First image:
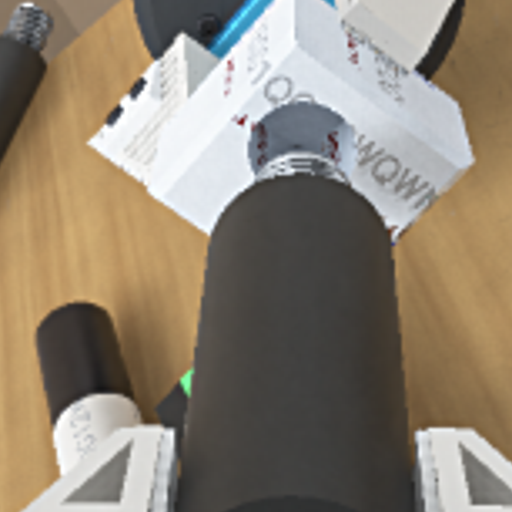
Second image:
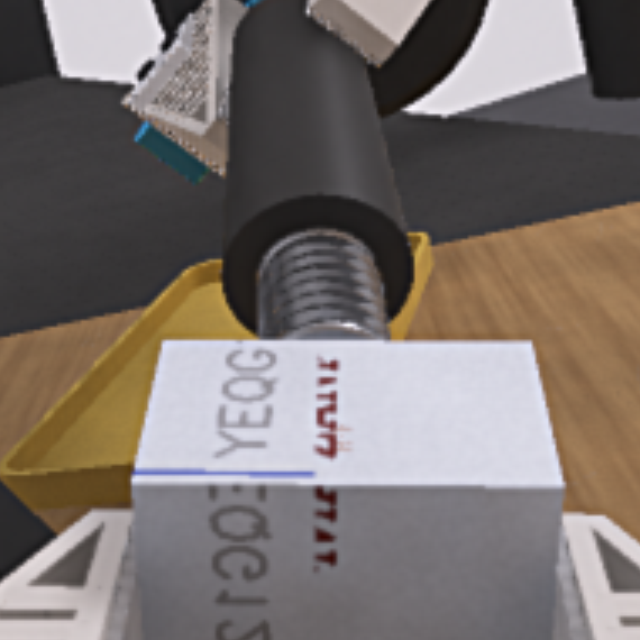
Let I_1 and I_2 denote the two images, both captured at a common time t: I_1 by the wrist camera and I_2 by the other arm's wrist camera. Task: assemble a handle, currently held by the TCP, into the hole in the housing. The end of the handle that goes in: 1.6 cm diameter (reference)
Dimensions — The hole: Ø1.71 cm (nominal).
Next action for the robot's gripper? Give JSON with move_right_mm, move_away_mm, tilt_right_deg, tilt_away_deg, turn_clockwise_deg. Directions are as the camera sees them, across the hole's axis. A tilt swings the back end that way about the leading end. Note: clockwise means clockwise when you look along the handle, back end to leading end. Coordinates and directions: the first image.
{"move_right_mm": 0.2, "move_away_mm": -1.7, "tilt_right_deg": 1, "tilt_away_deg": 7, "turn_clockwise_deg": 0}
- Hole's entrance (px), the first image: x=302, y=151
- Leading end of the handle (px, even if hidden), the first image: x=301, y=199
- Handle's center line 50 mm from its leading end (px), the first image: x=297, y=388
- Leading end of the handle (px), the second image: x=328, y=380
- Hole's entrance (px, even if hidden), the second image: x=313, y=441
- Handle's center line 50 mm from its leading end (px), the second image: x=305, y=150
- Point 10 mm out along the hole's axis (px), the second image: x=315, y=382
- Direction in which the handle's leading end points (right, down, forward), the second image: [0.06, 0.44, -0.90]
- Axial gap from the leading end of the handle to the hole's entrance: 12 mm
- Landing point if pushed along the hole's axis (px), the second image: x=327, y=448
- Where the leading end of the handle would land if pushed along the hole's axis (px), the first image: x=301, y=161
